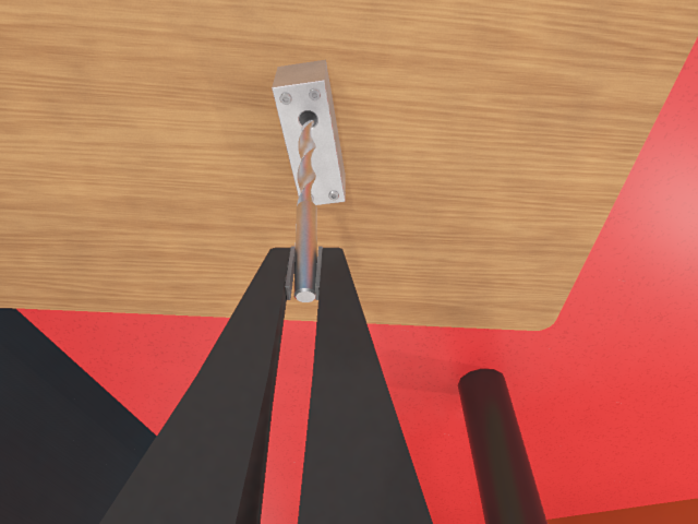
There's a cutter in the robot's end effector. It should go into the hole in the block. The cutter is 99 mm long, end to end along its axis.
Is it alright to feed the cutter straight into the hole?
Not yet. Swing the cutter's rear end 4° left and 10° closer to the camera, pivoting on its leading end. Then slide it straight in.
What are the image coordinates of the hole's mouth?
(308, 120)
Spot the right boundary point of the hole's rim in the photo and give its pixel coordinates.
(317, 121)
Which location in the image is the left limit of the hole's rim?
(298, 118)
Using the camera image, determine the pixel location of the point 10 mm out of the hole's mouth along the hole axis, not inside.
(307, 129)
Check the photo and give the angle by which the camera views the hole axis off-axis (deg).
25
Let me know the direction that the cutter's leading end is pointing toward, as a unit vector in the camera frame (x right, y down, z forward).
[-0.05, -0.77, 0.64]
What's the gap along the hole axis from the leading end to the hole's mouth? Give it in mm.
6.6 mm
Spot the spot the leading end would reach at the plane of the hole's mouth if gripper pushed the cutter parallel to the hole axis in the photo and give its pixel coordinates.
(308, 120)
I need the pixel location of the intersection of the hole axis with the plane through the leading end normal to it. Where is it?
(307, 126)
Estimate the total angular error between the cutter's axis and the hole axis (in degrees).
10
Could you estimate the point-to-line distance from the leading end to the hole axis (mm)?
0.0
